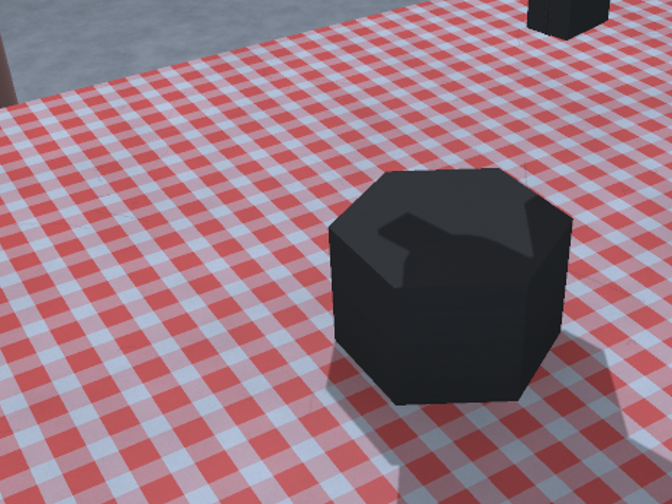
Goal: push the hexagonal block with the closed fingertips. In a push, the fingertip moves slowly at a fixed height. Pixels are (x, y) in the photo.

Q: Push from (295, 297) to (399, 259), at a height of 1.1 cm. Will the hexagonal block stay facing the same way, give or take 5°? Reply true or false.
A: false
